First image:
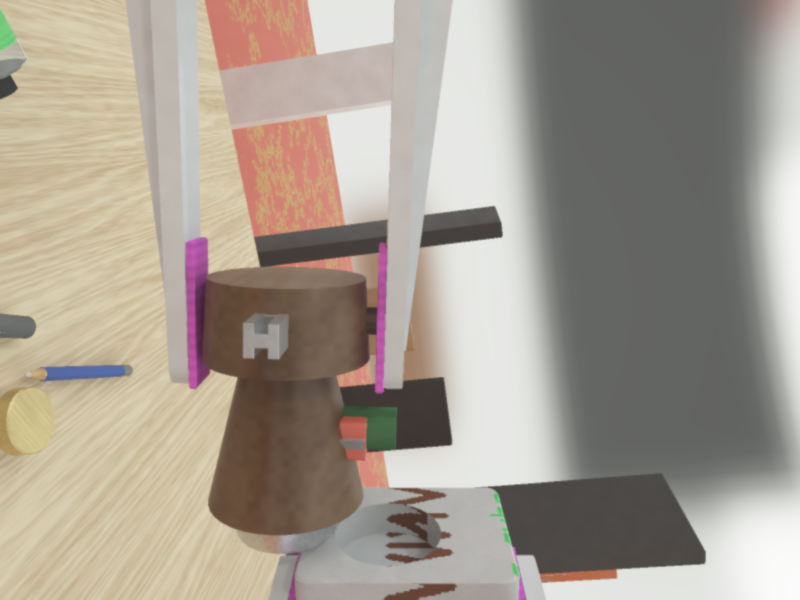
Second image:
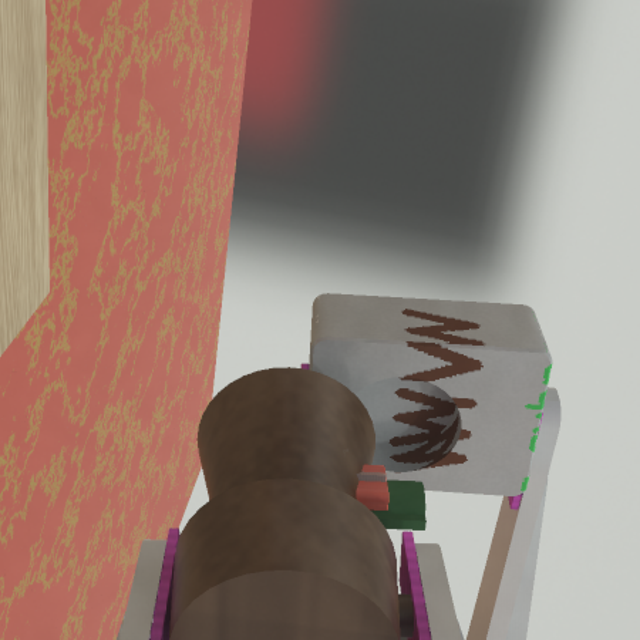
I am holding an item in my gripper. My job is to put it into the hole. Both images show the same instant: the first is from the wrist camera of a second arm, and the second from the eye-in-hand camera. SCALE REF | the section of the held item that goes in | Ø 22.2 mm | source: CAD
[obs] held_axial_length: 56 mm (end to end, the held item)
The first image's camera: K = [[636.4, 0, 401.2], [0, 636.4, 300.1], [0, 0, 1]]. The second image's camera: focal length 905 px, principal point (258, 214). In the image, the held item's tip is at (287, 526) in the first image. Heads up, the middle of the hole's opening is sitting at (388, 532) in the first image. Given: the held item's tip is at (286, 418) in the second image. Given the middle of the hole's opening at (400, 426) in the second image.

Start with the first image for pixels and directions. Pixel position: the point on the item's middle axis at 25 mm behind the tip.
(287, 419)
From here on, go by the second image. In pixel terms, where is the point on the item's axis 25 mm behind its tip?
(285, 507)
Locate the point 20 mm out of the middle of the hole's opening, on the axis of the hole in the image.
(408, 500)
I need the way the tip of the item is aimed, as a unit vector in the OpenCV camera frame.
[0.03, -0.39, 0.92]
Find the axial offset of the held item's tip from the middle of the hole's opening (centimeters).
0.09
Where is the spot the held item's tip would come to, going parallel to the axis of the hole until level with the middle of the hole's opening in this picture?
(286, 416)
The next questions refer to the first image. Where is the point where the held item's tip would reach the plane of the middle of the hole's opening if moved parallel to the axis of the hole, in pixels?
(287, 530)
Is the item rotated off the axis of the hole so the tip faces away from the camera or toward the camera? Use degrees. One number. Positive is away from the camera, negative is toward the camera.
-3
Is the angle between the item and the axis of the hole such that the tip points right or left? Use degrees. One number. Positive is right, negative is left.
-3
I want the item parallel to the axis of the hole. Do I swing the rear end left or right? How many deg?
3° left
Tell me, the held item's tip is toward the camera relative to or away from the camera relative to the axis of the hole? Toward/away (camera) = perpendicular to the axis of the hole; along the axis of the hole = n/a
away
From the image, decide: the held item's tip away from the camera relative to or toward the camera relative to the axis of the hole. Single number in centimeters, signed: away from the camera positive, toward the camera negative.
0.33
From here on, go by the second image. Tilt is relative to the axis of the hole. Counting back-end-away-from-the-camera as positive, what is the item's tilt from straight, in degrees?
-3 degrees
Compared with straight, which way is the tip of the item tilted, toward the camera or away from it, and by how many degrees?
Away from the camera, 3°
